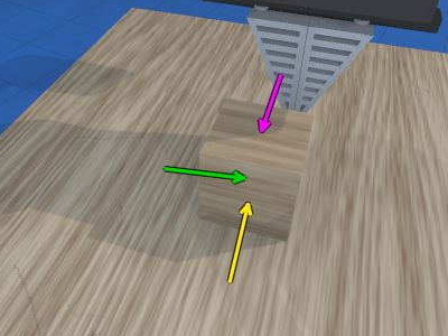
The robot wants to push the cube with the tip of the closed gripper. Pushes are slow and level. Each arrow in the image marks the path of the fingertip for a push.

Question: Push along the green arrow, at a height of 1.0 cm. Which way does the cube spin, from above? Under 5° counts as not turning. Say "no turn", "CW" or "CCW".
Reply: no turn
